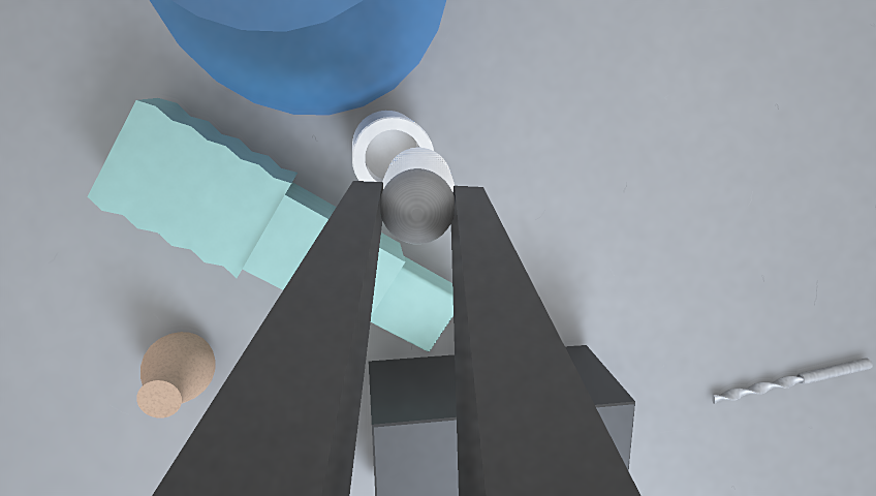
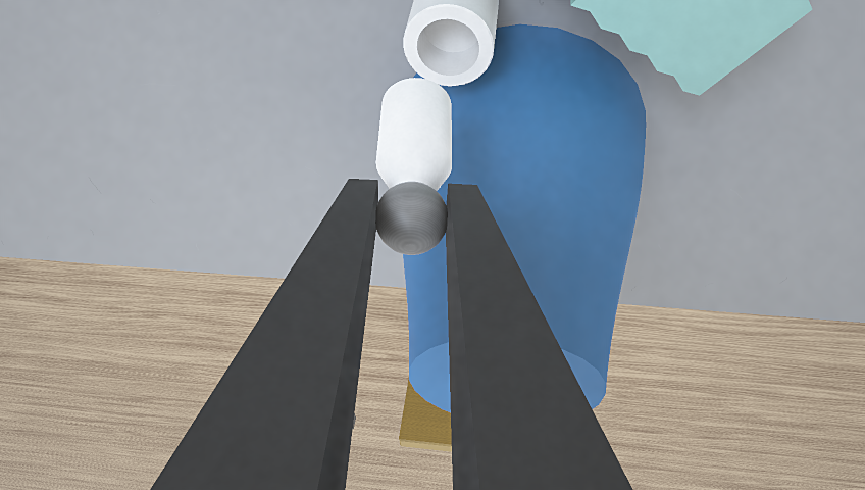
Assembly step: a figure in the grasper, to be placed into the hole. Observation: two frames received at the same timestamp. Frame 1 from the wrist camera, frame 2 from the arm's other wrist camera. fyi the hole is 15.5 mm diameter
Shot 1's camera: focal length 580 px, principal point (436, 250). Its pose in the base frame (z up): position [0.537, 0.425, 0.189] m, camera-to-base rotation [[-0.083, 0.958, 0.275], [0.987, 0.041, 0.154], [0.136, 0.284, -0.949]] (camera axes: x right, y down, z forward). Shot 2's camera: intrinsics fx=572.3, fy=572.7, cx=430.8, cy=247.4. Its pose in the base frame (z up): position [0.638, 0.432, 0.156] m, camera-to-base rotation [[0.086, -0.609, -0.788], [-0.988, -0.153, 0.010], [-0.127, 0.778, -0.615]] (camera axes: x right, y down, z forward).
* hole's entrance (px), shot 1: (393, 158)
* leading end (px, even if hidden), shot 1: (418, 179)
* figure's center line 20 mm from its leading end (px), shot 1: (418, 194)
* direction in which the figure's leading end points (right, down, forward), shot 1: [-0.02, -0.27, 0.96]
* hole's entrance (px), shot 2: (448, 48)
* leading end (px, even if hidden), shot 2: (416, 105)
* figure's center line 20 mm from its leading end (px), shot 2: (413, 171)
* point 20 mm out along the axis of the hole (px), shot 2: (438, 98)
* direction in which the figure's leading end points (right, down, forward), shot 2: [0.01, -0.80, 0.60]
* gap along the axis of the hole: 25 mm
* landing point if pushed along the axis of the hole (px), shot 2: (431, 41)
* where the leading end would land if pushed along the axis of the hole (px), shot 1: (409, 164)

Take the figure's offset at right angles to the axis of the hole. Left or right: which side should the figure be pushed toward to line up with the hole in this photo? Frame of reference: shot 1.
left

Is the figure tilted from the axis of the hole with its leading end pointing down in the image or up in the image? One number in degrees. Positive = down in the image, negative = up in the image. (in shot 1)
+1

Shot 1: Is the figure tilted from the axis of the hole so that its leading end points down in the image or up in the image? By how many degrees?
1° down

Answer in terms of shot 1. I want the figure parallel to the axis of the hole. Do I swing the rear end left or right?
right

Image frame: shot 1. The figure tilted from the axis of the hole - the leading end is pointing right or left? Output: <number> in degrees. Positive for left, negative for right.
-6

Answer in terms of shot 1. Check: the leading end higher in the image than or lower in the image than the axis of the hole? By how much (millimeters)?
2 mm lower
